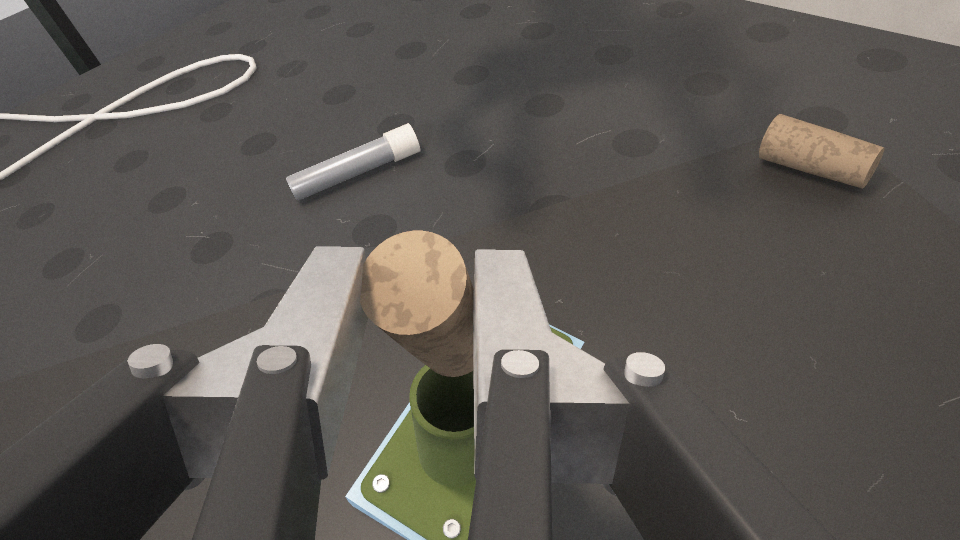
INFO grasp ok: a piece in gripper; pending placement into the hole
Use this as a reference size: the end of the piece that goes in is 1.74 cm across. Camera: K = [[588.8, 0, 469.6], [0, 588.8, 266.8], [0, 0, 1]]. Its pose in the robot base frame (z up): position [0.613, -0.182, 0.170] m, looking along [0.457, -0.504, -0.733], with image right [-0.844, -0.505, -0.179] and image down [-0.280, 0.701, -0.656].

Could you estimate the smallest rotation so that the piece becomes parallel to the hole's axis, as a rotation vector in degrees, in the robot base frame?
[15, -3, 4]

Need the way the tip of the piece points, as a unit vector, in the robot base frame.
[0.17, -0.27, -0.95]

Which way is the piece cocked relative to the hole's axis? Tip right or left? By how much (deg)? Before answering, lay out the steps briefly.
Tip at (454, 341)
30 mm back along its center line: (422, 296)
If it were straight, that would be at (454, 264)
The difference has a component of 31.2 px left
At about 5.58 px/mm, that's 31.2 / 5.58 = 5.6 mm
Its back end leans asin(5.6 / 30) = 11° that way, so its tip points right
Answer: Right, 11°

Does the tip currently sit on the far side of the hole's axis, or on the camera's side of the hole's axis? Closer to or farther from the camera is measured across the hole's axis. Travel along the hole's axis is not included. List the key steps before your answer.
Tip at (454, 341), hole at (454, 394)
Gap along the axis ≈ 16.1 mm
Pushed straight in, it lands at (454, 372)
Its miss has a component of 22.0 px away from the camera
Scale that way ≈ 3.84 px/mm
Offset = 22.0 / 3.84 = 5.7 mm
Answer: Far side

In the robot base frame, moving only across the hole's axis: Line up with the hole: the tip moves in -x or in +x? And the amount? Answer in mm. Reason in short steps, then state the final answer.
Move right ≈ 0.0 mm, along [-0.83, -0.52, -0.20]
Move away from the camera ≈ -5.7 mm, along [0.51, -0.85, 0.12]
x: 0.0 × -0.83 + -5.7 × 0.51 = -2.9 mm
Answer: -x, 2.9 mm

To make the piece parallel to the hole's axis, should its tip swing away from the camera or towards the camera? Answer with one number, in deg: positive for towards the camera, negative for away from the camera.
+12

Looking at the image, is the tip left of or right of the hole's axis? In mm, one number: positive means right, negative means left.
0.0

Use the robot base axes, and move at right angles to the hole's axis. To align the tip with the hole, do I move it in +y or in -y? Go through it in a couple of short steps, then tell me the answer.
Move right ≈ 0.0 mm, along [-0.83, -0.52, -0.20]
Move away from the camera ≈ -5.7 mm, along [0.51, -0.85, 0.12]
y: 0.0 × -0.52 + -5.7 × -0.85 = 4.8 mm
Answer: +y
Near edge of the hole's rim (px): (454, 431)
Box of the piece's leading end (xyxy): [420, 308, 489, 376]
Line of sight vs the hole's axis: 23°
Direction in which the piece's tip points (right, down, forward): [0.16, 0.38, 0.91]
